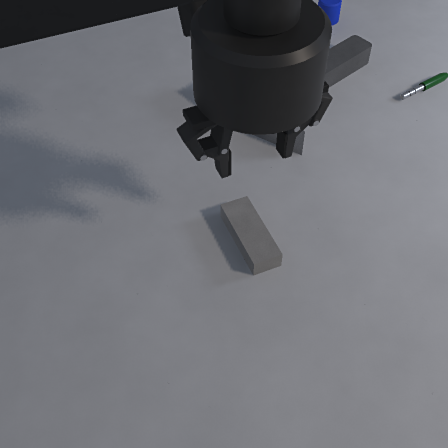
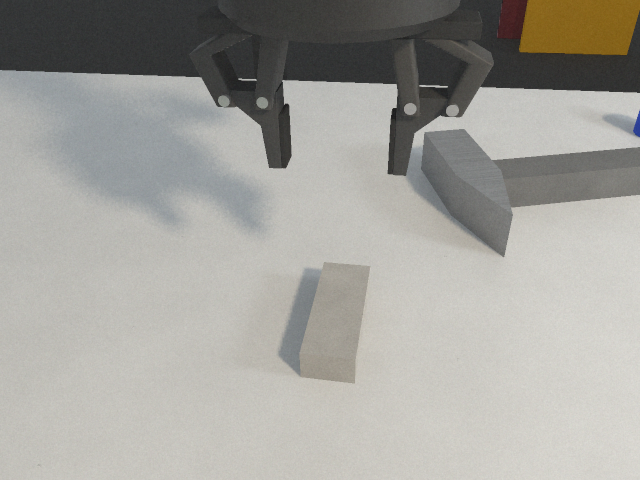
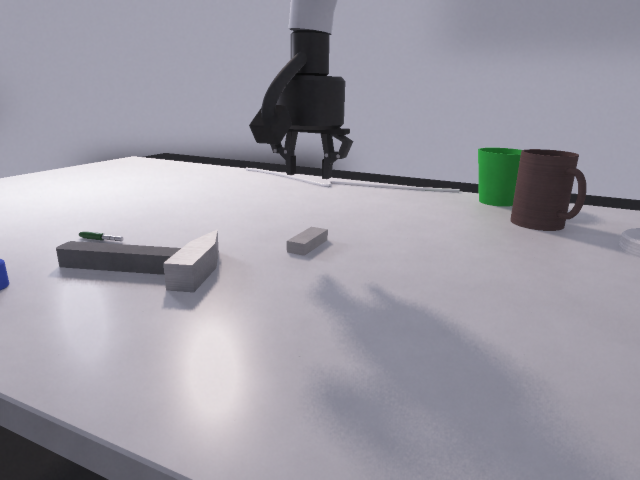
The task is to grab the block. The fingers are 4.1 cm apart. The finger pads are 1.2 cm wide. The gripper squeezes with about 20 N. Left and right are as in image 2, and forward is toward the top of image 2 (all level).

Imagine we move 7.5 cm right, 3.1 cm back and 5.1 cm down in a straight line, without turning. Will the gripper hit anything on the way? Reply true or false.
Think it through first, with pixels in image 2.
Path of the gripper's tip: (338, 165) to (519, 306)
Height above the table: 9.2 cm to 4.1 cm
Nothing is in the way.
Answer: false
